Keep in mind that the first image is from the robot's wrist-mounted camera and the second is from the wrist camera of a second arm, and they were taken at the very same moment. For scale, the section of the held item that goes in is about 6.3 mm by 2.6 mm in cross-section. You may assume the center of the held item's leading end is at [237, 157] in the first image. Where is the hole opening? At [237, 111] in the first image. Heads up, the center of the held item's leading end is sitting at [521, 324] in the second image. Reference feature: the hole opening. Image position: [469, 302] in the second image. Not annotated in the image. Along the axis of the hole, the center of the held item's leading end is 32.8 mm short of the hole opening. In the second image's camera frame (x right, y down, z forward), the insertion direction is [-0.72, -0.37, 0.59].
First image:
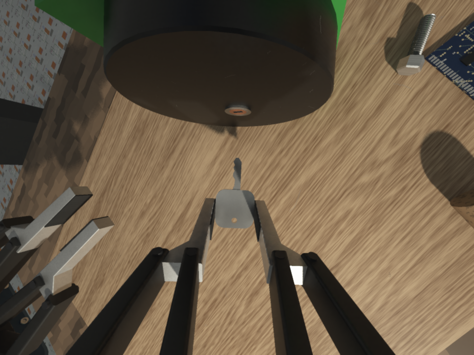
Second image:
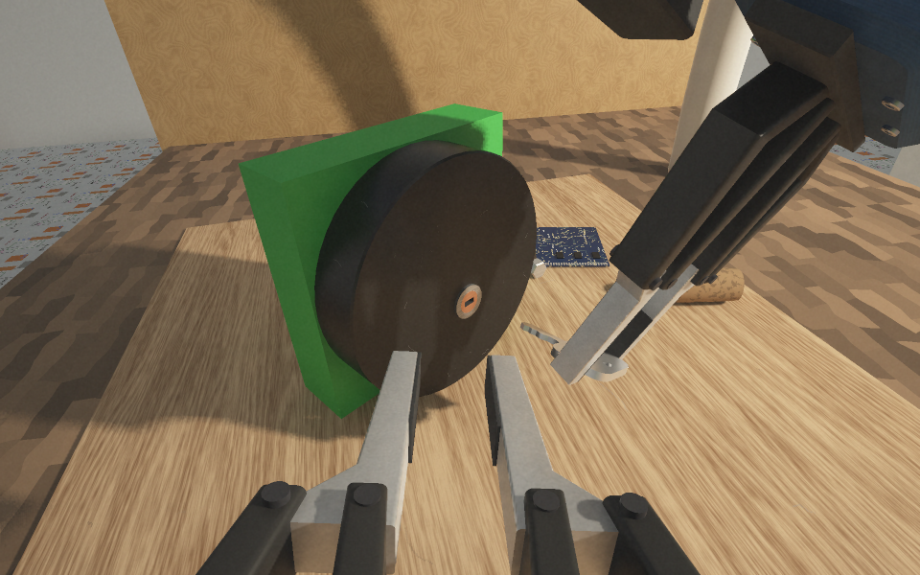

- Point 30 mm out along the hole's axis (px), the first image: [236, 154]
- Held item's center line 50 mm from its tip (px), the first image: [233, 226]
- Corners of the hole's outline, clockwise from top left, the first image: [232, 111], [241, 110], [243, 112], [234, 112]
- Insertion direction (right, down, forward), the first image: [0.04, -1.00, -0.04]
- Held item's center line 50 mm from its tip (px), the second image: [617, 373]
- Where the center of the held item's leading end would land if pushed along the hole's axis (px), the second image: [471, 298]
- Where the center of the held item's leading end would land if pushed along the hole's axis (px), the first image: [239, 111]

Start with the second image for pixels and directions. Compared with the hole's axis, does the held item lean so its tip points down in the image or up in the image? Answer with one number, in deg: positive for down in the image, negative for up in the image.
0

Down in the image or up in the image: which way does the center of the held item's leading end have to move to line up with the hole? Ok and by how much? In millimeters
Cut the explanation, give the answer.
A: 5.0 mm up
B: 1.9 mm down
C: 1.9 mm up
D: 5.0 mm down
B

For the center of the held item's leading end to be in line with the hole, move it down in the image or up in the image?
Down

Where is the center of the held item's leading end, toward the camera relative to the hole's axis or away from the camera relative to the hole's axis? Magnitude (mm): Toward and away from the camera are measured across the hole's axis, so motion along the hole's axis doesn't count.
Away, 0.4 mm

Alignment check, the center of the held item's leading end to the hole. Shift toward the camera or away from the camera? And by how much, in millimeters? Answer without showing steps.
Toward, 0.4 mm

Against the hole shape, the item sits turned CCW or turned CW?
CW

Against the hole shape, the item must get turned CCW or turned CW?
CCW
